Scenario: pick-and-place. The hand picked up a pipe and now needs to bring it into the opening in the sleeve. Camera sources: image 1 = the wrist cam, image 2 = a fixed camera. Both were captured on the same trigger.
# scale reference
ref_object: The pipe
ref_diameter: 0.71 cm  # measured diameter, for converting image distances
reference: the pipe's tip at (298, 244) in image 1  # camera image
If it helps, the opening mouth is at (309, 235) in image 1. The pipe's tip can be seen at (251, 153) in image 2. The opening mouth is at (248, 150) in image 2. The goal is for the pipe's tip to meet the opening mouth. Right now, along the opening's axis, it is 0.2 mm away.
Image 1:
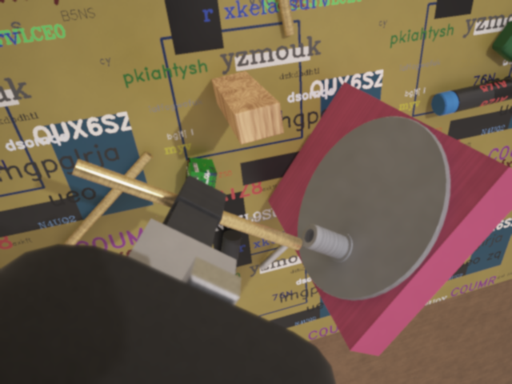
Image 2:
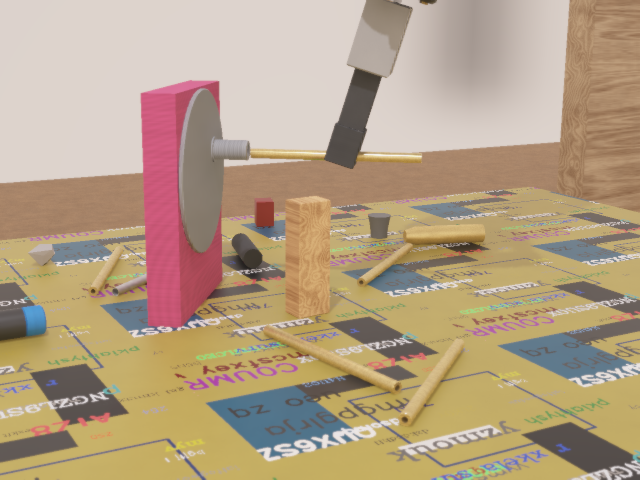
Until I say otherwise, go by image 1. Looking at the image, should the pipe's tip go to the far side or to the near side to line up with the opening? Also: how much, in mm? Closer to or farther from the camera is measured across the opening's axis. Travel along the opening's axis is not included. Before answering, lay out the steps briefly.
Image 1: tip at (298, 244), opening at (309, 235)
Image 2: tip at (251, 153), opening at (248, 150)
Let g be the gap along the axis, d the offset away from image 1's camera, and s the offset downward in image 1
s ≈ 6.6 mm
In image 1 it looks 4.3 mm out along the axis: 0.8 g + 0.6 d - 0.01 s = 4.3
In image 2 it looks 2.0 mm across the axis (down is positive): 0.82 d - 0.57 s = 2.0
Solving: g = 0.2 mm, d = 7.0 mm
Answer: 7.0 mm to the near side

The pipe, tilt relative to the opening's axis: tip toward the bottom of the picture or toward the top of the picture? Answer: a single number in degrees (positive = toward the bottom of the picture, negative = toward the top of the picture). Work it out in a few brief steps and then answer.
Tip at (298, 244)
50 mm back along its center line: (223, 218)
If it were straight, that would be at (223, 218)
The difference has a component of 0.0 px toward the top of the picture
At about 1.95 px/mm, that's 0.0 / 1.95 = 0.0 mm
Its back end leans asin(0.0 / 50) = 0° that way
Answer: 0

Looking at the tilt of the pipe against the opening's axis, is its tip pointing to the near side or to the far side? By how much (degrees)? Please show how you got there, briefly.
Tip at (298, 244)
50 mm back along its center line: (223, 218)
If it were straight, that would be at (223, 218)
The difference has a component of 0.0 px to the near side
At about 0.77 px/mm, that's 0.0 / 0.77 = 0.0 mm
Its back end leans asin(0.0 / 50) = 0° that way
Answer: 0°
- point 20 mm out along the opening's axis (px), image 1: (281, 225)
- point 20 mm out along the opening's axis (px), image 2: (276, 151)
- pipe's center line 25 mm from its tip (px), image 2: (285, 154)
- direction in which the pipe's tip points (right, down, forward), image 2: [-0.99, -0.04, 0.13]
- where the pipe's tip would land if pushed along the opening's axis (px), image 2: (251, 153)
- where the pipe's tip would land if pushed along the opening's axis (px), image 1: (298, 244)

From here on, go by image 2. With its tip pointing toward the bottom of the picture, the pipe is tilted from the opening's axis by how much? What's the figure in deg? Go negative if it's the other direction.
0
